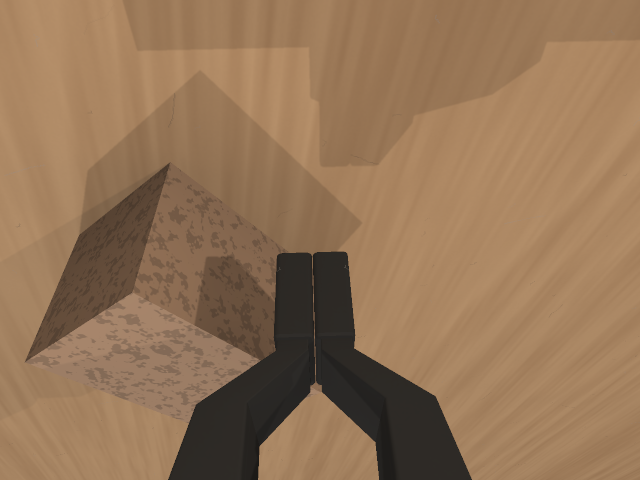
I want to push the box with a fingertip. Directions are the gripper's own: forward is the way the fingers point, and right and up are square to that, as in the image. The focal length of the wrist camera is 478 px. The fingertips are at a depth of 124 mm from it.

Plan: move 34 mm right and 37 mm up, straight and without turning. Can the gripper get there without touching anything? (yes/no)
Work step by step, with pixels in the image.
Path of the gripper's tip: (313, 280) to (477, 164)
Height above the table: 36 mm to 36 mm
Nothing is in the way.
Answer: yes
